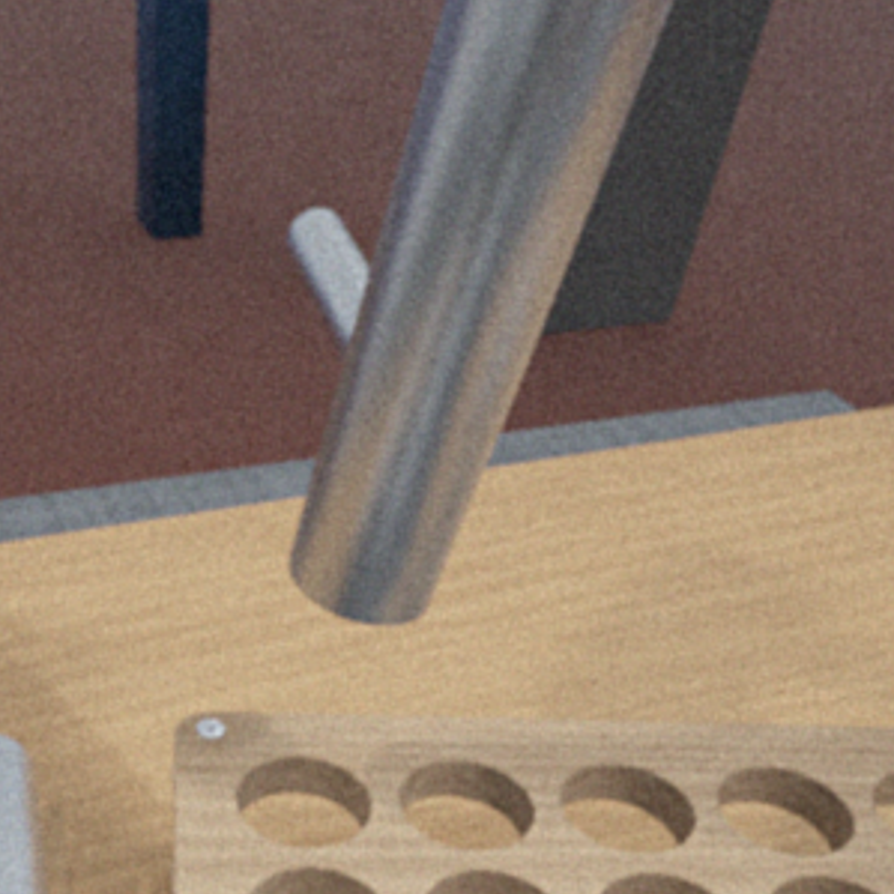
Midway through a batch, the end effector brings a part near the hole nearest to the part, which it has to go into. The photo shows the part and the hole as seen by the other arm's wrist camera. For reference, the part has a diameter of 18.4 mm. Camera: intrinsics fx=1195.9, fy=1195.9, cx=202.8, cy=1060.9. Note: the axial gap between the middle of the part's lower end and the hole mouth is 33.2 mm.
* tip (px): [360, 579]
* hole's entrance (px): [303, 800]
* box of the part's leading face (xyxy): [287, 534, 431, 626]
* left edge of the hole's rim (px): [235, 791]
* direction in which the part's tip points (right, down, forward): [-0.19, 0.56, 0.81]
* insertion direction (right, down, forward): [-0.04, 0.61, 0.79]
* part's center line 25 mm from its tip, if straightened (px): [394, 362]
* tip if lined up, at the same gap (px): [334, 588]
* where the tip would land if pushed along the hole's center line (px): [326, 791]
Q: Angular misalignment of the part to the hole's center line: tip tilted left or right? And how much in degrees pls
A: 9° left
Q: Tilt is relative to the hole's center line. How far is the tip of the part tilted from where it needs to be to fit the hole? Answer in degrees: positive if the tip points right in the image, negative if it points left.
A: -9°
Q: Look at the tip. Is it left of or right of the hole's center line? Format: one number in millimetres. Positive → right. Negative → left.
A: +3.0
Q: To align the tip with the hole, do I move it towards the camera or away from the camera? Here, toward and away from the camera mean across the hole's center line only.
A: towards
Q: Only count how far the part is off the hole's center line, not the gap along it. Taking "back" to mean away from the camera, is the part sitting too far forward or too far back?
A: too far back
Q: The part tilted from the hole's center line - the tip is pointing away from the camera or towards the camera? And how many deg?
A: 1° away
